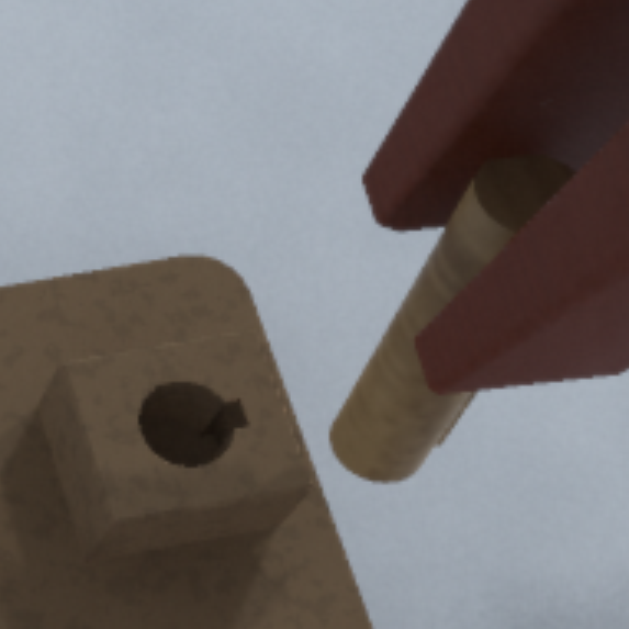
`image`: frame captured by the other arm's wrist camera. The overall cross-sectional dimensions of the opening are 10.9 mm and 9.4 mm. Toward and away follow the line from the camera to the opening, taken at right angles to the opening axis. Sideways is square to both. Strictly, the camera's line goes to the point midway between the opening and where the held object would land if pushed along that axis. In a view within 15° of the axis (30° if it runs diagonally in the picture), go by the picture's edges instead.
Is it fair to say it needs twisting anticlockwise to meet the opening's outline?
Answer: Yes
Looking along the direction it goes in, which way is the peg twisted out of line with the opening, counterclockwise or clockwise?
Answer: It's twisted 3.3° clockwise out of line.
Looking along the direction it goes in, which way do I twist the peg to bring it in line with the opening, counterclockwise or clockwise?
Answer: Twist it 3.3° counterclockwise.
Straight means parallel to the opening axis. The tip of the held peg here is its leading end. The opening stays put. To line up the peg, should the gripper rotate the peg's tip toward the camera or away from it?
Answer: Rotate the tip 5.1° away from the camera.
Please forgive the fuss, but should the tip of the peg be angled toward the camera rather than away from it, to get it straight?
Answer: No
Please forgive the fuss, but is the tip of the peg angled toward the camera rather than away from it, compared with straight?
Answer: Yes
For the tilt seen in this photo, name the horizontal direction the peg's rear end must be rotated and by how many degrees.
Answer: Right, 7.3°
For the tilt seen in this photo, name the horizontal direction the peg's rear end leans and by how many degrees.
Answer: Left, 7.3°
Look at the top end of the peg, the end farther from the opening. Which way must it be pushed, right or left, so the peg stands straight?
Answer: Right
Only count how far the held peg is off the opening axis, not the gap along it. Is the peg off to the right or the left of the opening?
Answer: It's off to the right.
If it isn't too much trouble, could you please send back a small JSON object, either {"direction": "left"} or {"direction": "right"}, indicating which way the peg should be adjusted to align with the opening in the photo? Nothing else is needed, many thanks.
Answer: {"direction": "left"}
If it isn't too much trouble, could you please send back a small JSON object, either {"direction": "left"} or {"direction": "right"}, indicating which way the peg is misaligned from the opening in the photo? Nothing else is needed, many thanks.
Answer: {"direction": "right"}
